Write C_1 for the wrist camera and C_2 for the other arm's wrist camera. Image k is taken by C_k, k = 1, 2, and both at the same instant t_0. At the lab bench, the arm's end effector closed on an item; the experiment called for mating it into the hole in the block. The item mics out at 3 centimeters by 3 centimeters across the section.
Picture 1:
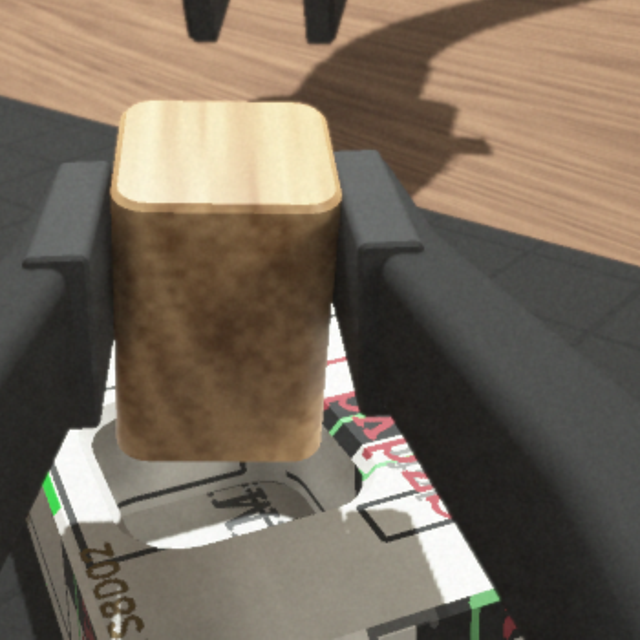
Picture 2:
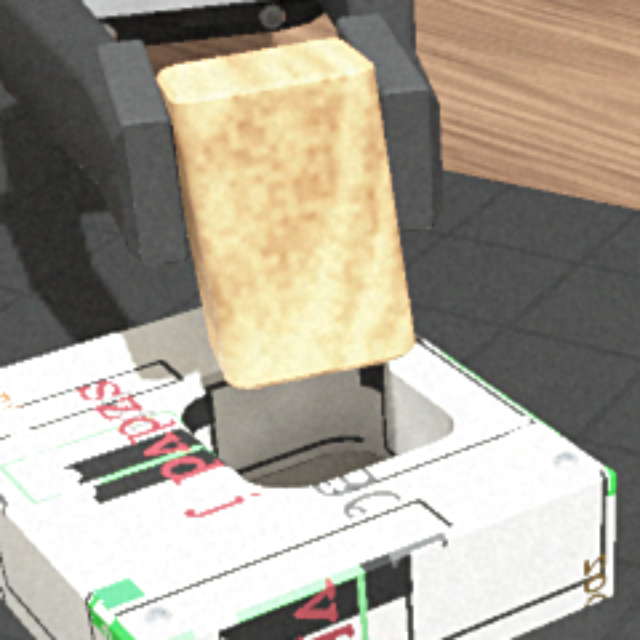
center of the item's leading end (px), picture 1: (217, 393)
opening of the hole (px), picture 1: (222, 448)
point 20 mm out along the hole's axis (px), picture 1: (217, 334)
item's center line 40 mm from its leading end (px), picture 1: (224, 170)
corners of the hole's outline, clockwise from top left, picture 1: (79, 415), (283, 368), (383, 485), (142, 551)
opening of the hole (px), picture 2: (315, 408)
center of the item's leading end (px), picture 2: (311, 348)
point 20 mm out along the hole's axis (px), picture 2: (305, 295)
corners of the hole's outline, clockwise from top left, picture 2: (160, 396), (354, 333), (475, 421), (271, 494)
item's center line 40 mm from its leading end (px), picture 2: (265, 90)
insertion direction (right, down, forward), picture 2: [0.02, 0.78, 0.63]
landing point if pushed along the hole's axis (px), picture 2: (316, 405)
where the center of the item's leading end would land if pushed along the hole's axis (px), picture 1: (220, 452)

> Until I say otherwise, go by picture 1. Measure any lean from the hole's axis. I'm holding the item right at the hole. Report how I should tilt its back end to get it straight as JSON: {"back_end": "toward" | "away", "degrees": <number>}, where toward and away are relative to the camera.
{"back_end": "away", "degrees": 11.0}

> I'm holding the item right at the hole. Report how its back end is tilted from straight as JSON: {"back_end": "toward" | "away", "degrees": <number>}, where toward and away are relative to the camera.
{"back_end": "toward", "degrees": 11.0}

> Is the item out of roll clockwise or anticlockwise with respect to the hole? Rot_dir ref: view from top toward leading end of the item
clockwise

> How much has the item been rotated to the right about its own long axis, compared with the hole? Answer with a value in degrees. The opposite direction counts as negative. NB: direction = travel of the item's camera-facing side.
-19.4

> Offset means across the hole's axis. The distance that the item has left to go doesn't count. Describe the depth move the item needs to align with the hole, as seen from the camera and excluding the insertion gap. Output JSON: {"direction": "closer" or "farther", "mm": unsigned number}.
{"direction": "farther", "mm": 1.0}

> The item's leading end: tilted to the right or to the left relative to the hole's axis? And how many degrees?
left, 3.3°

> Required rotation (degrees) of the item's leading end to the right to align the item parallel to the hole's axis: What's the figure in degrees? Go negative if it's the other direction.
+3.3

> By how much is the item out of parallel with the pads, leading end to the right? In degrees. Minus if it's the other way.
-3.4
